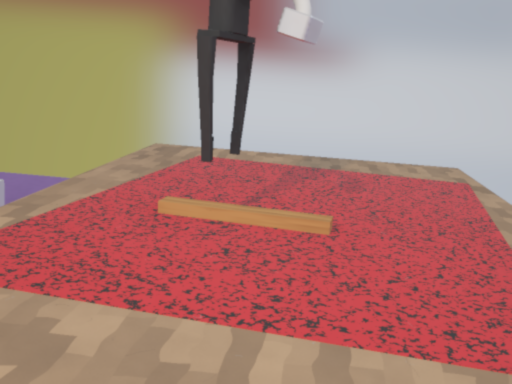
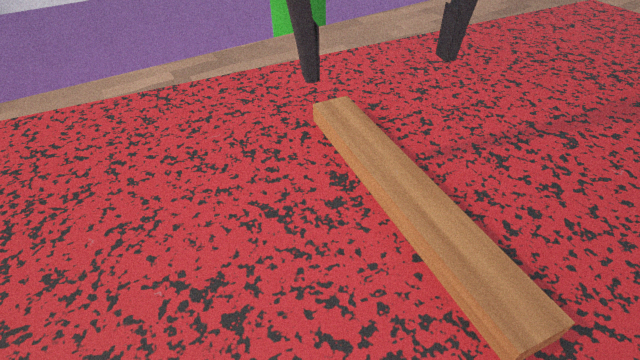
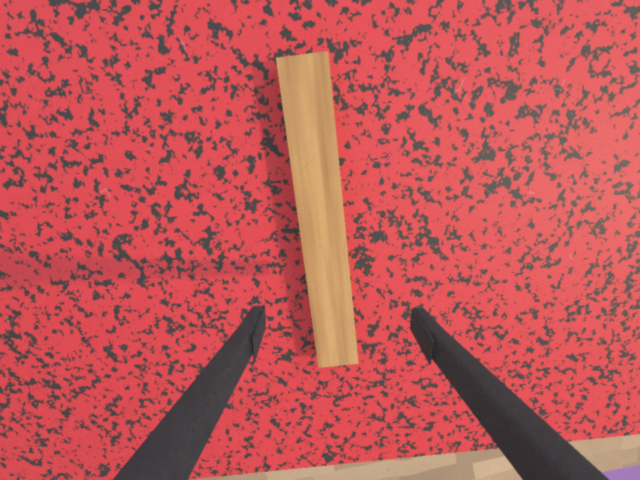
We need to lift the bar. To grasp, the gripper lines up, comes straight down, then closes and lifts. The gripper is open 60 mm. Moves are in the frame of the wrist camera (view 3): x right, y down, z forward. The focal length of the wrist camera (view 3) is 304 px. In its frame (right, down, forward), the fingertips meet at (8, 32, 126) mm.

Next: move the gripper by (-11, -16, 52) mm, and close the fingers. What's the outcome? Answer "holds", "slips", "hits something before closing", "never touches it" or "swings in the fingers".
holds
